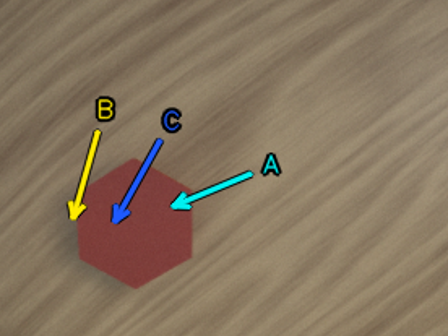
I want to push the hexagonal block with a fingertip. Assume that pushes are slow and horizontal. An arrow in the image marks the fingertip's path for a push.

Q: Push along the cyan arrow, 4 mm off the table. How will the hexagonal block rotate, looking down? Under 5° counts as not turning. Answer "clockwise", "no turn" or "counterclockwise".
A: no turn
